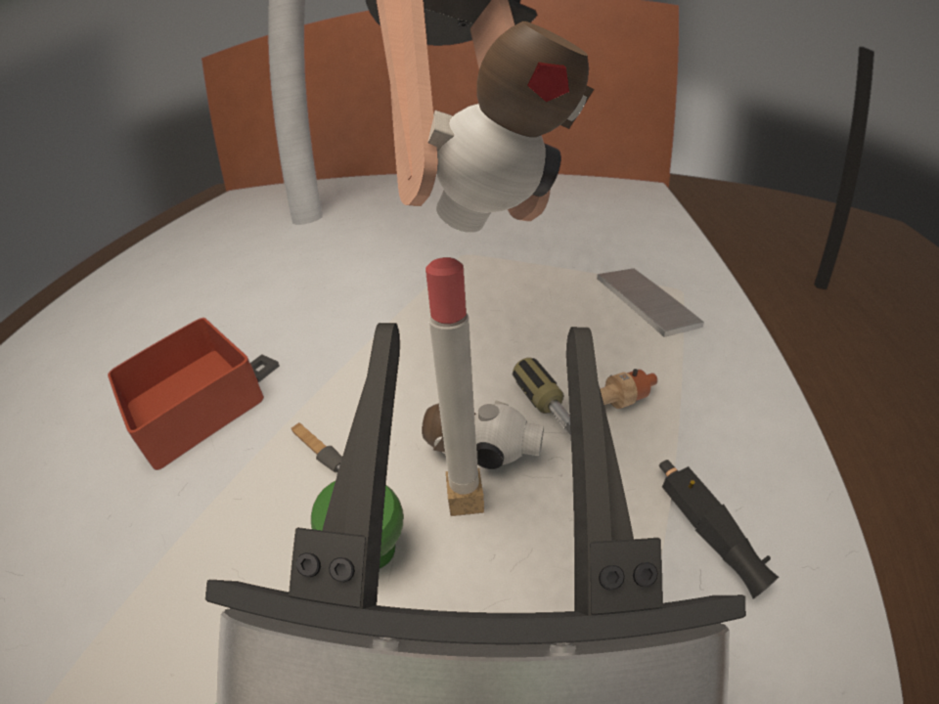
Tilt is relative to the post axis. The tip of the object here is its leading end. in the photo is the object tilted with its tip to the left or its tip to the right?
left
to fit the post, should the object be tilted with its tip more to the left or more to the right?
right
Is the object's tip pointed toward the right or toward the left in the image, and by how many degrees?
Toward the left, 24°
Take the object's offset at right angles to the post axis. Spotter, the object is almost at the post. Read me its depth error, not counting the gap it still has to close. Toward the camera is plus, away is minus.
-5.3 mm
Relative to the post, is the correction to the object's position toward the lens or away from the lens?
Toward the lens
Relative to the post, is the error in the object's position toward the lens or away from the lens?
Away from the lens
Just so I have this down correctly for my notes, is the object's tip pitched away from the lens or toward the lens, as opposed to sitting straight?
Away
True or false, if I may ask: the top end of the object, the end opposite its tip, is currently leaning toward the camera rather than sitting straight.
True
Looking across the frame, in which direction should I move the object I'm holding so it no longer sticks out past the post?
To the left.
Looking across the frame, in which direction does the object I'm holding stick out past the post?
To the right.
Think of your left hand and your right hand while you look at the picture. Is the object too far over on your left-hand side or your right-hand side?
It's too far over on the right-hand side.
